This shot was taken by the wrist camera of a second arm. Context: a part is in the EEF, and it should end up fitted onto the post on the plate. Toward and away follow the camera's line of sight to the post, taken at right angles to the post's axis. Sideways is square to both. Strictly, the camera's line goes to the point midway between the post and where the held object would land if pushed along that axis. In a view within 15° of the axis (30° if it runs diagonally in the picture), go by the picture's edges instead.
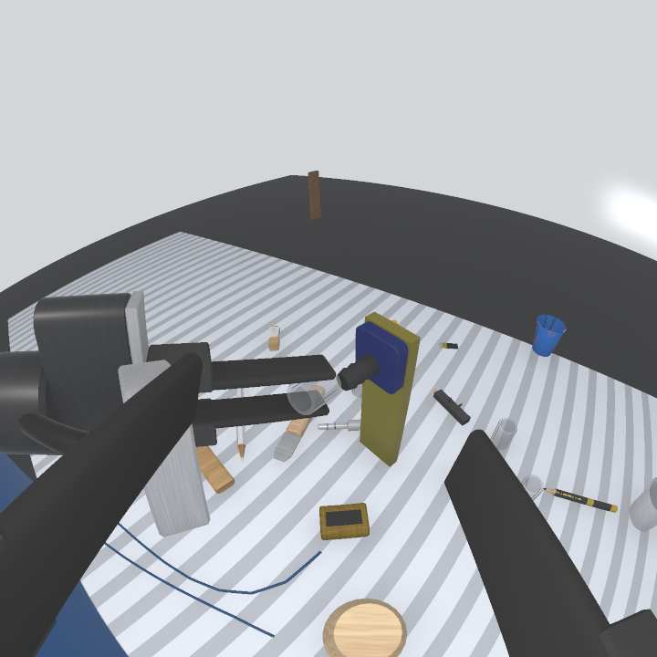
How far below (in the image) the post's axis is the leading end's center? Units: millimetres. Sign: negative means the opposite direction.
-5.7

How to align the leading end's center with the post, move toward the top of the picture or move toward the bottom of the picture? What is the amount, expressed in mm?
down, 5.7 mm

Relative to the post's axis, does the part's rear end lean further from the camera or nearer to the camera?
nearer

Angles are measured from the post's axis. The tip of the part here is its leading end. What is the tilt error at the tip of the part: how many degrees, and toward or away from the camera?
20° away from the camera

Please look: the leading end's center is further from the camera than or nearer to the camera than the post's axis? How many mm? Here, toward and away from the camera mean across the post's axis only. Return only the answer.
nearer, 2.8 mm

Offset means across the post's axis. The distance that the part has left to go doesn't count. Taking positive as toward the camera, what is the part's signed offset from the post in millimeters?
+2.8 mm

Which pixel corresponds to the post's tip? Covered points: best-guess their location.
[342, 382]

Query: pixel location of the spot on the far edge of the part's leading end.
[317, 387]

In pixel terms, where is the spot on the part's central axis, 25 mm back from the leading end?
[302, 397]

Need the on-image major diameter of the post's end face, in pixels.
19 px

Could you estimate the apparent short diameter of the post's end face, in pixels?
9 px

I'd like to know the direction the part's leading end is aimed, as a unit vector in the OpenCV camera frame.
[0.58, -0.27, 0.77]

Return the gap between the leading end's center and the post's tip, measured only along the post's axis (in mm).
10.1 mm

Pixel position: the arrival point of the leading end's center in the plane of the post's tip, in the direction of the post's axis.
[339, 374]

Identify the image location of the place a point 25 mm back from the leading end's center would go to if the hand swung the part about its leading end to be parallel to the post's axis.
[295, 400]

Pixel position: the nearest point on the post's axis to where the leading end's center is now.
[330, 390]

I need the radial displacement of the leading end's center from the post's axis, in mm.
6.3 mm
